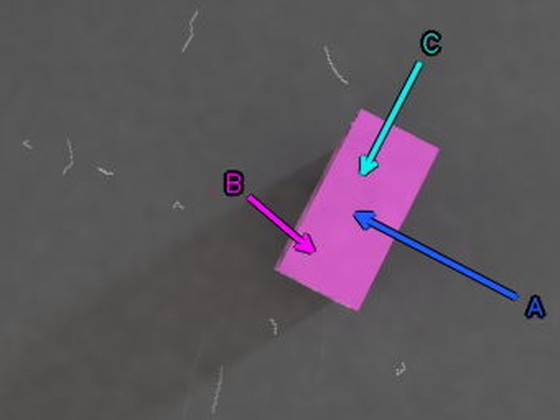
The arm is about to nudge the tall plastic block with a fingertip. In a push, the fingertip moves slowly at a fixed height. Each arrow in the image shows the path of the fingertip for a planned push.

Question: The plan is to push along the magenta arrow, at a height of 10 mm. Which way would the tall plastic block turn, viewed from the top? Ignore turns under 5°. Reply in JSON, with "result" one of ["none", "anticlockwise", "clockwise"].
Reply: {"result": "anticlockwise"}
